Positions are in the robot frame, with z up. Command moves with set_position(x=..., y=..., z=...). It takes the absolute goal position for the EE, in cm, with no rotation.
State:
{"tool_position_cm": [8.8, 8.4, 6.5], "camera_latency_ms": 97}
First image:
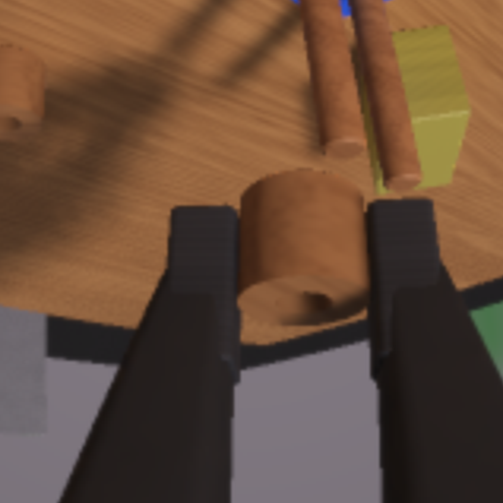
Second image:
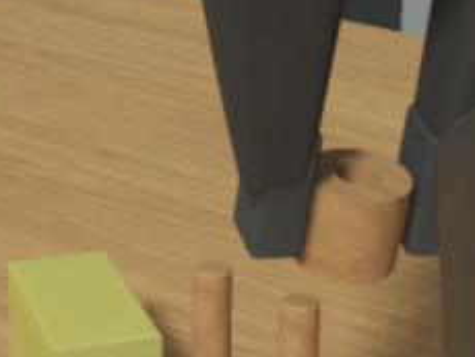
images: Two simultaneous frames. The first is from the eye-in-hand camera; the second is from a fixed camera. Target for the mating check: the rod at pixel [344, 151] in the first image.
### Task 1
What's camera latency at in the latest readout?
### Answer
97 ms
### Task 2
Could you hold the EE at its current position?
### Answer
set_position(x=8.8, y=8.4, z=6.5)
